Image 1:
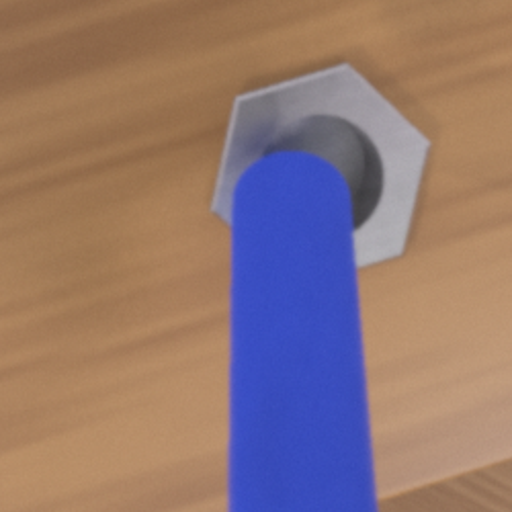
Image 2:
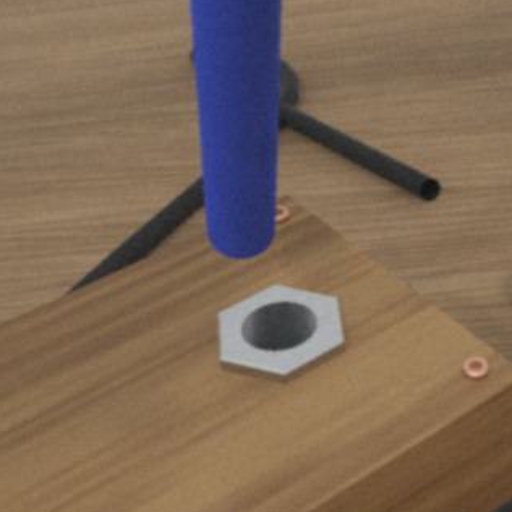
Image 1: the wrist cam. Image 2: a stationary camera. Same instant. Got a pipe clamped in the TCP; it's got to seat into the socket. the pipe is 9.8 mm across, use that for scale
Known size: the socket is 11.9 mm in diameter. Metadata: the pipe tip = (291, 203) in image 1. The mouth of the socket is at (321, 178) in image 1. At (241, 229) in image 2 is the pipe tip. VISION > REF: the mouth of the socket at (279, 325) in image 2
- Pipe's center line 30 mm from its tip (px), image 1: (299, 426)
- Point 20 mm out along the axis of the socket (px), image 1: (334, 192)
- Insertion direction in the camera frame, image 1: [-0.08, -0.17, 0.98]
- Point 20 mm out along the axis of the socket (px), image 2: (264, 223)
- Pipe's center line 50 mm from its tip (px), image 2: (236, 20)
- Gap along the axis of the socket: 20.6 mm
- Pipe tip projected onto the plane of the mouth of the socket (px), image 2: (258, 335)
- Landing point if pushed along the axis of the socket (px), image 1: (282, 187)
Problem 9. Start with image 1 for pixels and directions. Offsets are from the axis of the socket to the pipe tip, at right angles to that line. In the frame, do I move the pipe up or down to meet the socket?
up
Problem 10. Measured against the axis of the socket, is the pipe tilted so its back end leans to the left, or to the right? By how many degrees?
Left, 1.1 deg
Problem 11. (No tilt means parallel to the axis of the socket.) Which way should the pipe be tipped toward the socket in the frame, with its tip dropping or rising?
dropping
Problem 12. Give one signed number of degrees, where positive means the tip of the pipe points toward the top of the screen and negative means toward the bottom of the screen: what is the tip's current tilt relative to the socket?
27.0
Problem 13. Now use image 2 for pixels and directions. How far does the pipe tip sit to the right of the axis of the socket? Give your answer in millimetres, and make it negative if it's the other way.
-3.4
